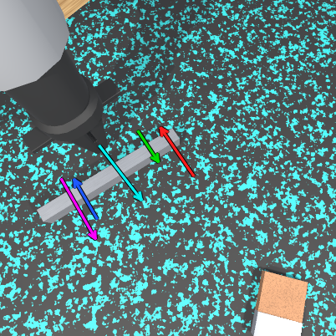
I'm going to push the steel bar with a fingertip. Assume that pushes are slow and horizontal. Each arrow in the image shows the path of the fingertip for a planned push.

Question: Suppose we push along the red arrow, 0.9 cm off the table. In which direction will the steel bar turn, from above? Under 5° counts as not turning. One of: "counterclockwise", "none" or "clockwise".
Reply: counterclockwise
